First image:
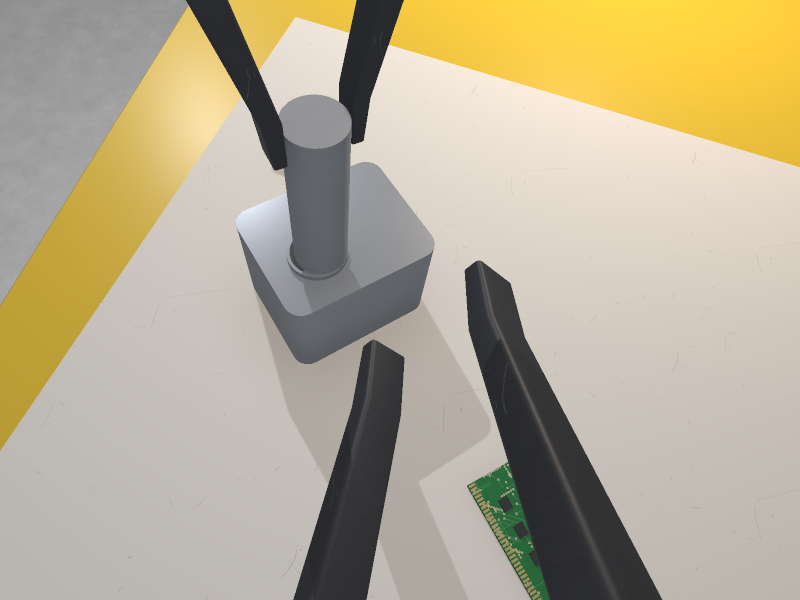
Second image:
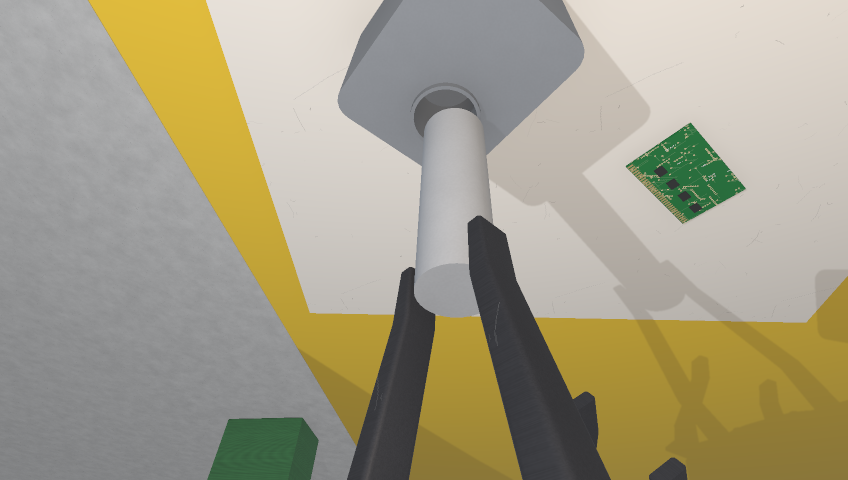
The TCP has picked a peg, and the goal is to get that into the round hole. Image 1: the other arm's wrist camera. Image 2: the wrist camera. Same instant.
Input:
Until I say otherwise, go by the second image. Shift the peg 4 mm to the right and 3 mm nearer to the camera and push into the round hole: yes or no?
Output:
No. That move goes the wrong way. Shift the peg 4 mm to the left and 3 mm nearer to the camera. Then guide it straight in.
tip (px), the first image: [321, 251]
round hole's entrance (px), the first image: [317, 251]
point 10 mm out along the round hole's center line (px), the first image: [316, 239]
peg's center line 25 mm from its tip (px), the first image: [319, 221]
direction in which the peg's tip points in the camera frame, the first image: [-0.10, 0.46, 0.88]
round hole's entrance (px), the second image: [445, 119]
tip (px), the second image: [453, 135]
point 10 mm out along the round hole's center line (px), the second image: [444, 131]
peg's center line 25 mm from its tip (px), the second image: [454, 170]
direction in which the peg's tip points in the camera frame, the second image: [0.04, -0.71, 0.71]
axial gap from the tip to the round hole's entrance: 7 mm
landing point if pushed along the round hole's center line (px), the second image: [453, 126]
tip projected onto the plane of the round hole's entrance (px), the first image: [321, 259]
